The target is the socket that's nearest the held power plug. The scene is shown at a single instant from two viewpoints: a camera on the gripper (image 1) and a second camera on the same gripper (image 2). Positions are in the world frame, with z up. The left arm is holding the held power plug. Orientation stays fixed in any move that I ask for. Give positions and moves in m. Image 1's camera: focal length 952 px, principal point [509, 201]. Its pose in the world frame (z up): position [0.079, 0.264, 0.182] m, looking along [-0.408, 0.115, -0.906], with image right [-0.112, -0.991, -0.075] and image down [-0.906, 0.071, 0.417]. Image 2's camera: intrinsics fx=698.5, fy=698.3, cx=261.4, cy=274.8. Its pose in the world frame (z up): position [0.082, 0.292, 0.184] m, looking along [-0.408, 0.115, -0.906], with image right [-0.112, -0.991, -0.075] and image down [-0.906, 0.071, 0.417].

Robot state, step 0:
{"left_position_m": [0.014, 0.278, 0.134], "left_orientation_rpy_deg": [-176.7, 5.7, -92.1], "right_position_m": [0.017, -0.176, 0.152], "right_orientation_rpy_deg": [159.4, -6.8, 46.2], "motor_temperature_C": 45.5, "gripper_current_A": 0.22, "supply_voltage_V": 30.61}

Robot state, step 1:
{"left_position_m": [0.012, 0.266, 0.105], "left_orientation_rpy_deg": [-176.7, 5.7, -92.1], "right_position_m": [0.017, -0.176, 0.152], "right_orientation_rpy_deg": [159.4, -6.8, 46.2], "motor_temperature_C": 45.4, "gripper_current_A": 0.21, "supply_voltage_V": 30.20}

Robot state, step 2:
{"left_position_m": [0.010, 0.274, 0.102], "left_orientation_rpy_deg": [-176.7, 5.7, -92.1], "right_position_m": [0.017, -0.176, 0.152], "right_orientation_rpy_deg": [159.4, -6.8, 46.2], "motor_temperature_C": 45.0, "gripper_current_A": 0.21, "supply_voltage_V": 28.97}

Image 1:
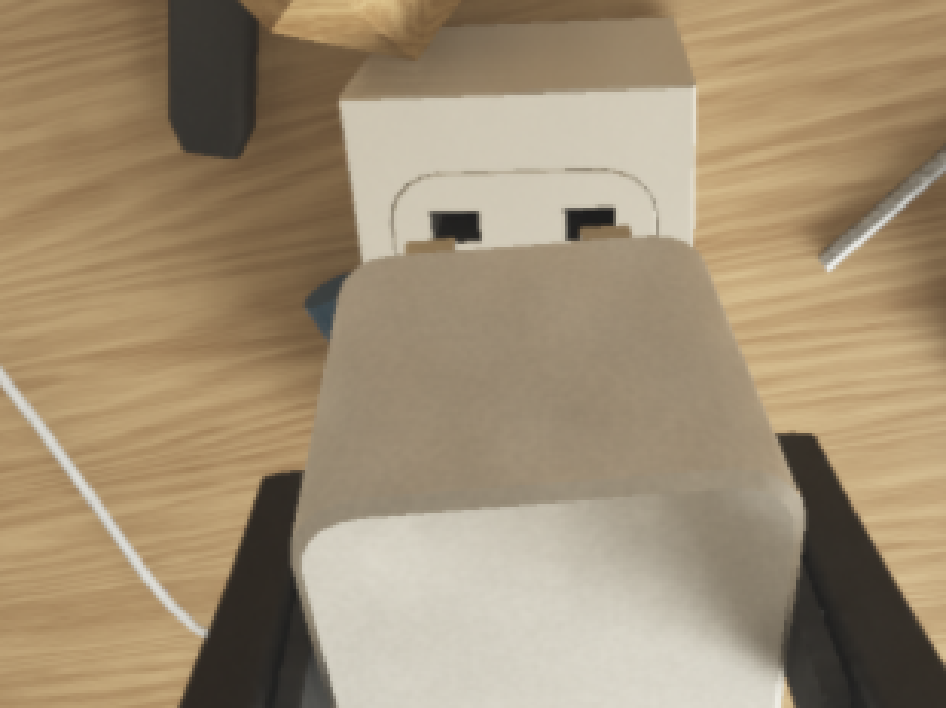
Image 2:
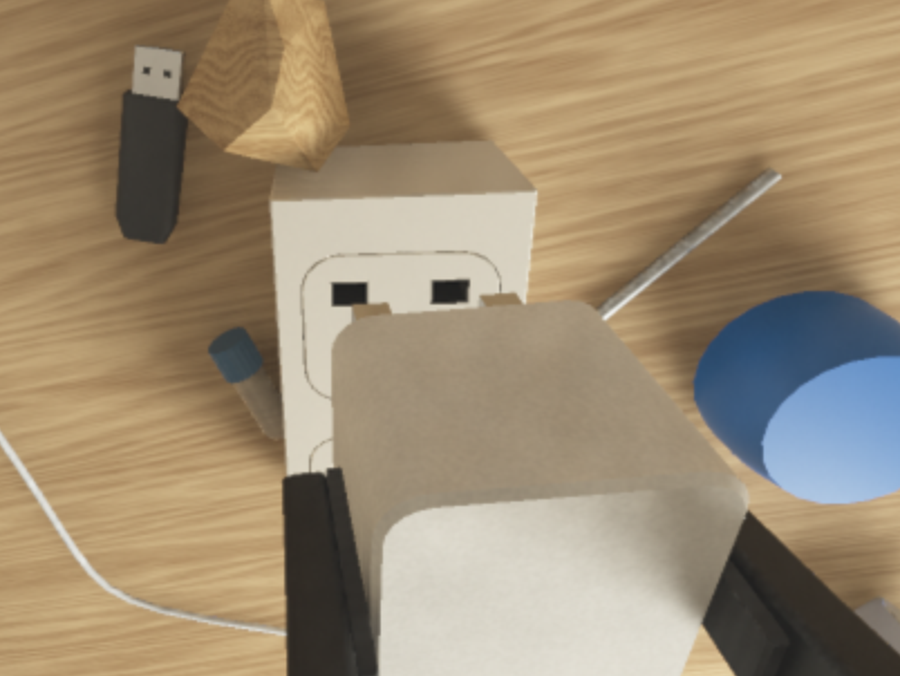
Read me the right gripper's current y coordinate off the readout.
-0.176 m
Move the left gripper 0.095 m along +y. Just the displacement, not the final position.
[0.000, 0.095, 0.000]
